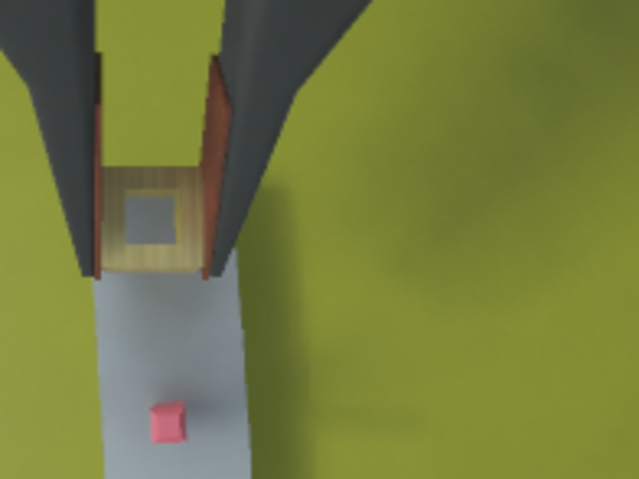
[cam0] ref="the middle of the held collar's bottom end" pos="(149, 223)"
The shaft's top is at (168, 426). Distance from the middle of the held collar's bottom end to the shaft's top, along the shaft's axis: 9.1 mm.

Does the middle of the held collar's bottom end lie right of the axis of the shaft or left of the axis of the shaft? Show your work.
Leading end at (149, 223), shaft at (168, 426)
Gap along the axis ≈ 9.1 mm
Pushed straight on, it lands at (151, 232)
Its miss has a component of 16.2 px left
Scale that way ≈ 5.64 px/mm
Offset = 16.2 / 5.64 = 2.9 mm
So: left
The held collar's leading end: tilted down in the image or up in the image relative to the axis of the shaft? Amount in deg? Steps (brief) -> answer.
Leading end at (149, 223)
10 mm back along its center line: (153, 214)
If it were straight, that would be at (146, 211)
The difference has a component of 3.3 px down in the image
At about 6.26 px/mm, that's 3.3 / 6.26 = 0.5 mm
Its rear end leans asin(0.5 / 10) = 3° that way, so its leading end points up in the image
So: up, 3°
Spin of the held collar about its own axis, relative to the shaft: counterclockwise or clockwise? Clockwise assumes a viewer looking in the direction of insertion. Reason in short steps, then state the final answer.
Across its leading end, its midline runs from (100, 223) to (197, 223)
Matched to the shaft, that would run from (100, 226) to (197, 220)
So it's rolled about 4° clockwise
So: clockwise
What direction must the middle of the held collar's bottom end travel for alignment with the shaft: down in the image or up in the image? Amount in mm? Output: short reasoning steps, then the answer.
Leading end at (149, 223), shaft at (168, 426)
Gap along the axis ≈ 9.1 mm
Pushed straight on, it lands at (151, 232)
Its miss has a component of 194.7 px up in the image
Scale that way ≈ 5.63 px/mm
Offset = 194.7 / 5.63 = 34.6 mm
So: down, 34.6 mm
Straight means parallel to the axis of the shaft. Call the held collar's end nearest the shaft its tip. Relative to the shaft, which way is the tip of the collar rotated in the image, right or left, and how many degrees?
Left, 6 degrees
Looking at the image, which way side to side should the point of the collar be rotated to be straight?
Right
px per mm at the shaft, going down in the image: 5.6
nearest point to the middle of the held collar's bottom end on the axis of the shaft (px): (167, 429)
